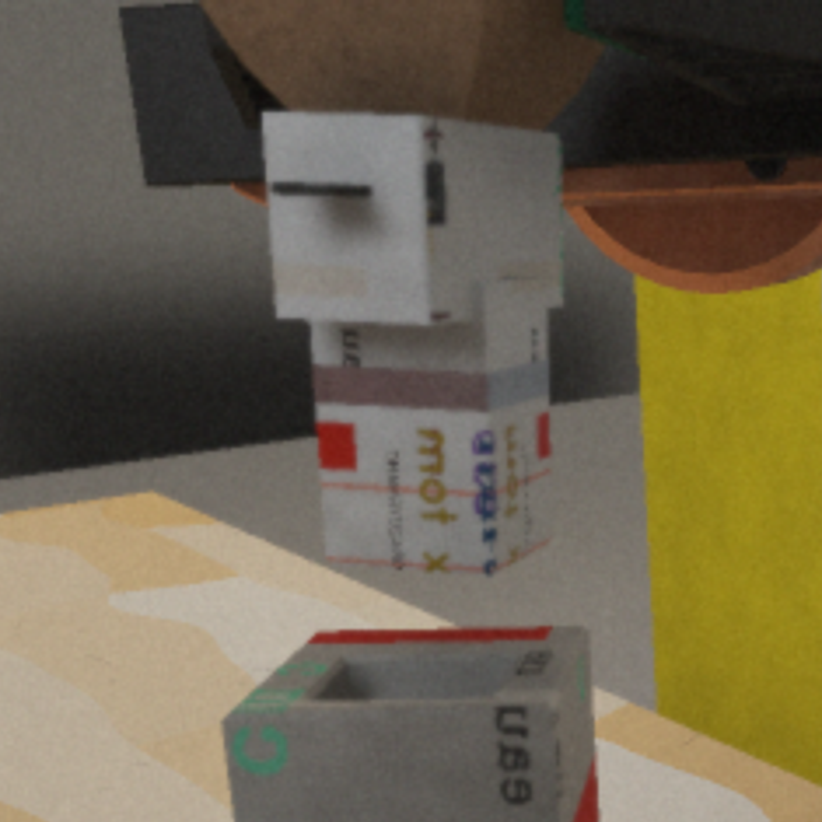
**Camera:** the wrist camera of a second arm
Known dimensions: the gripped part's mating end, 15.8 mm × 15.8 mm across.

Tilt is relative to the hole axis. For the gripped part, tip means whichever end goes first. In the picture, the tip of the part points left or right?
left
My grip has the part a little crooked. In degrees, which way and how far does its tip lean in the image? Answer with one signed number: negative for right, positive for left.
2°
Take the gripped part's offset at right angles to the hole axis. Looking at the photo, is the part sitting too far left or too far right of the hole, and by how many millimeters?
Too far right, 4 mm
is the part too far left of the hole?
no
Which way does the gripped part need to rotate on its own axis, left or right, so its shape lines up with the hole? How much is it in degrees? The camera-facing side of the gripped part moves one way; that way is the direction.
Right, 12 degrees
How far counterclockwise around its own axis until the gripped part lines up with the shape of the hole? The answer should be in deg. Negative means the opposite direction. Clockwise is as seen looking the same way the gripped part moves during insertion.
12
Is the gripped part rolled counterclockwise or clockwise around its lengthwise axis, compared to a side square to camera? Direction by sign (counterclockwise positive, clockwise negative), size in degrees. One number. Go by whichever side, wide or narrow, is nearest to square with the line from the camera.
-23
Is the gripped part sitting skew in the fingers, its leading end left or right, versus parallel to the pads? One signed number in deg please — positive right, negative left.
-4
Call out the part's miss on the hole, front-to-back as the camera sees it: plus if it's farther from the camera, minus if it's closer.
+5 mm
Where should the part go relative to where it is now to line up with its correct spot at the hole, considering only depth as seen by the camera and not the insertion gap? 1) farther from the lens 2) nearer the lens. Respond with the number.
2
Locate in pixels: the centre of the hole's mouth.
(414, 675)
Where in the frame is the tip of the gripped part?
(443, 554)
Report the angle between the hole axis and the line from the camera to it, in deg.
76 degrees
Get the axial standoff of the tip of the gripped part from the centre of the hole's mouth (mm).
10 mm
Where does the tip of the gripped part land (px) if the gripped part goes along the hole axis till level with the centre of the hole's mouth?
(452, 661)
